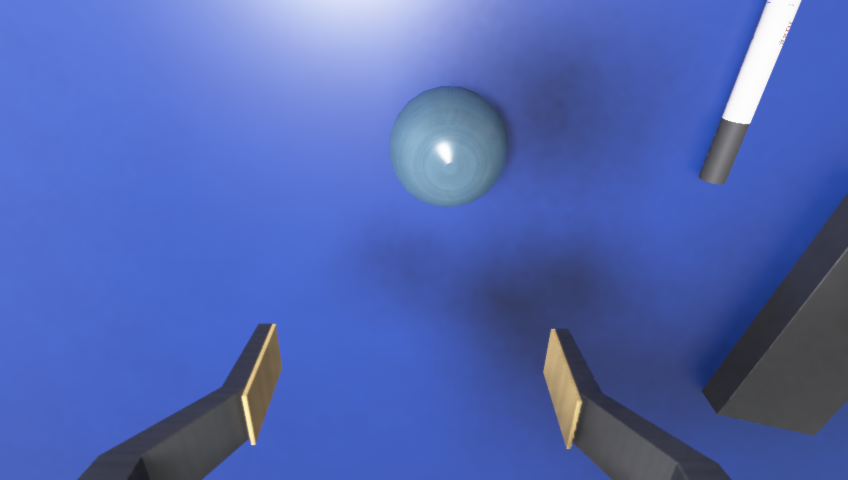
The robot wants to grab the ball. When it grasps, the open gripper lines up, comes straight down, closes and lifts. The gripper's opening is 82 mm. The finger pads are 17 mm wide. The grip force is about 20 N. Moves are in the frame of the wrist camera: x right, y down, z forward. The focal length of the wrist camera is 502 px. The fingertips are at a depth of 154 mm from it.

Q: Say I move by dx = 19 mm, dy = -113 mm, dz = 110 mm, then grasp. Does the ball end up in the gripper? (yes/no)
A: no
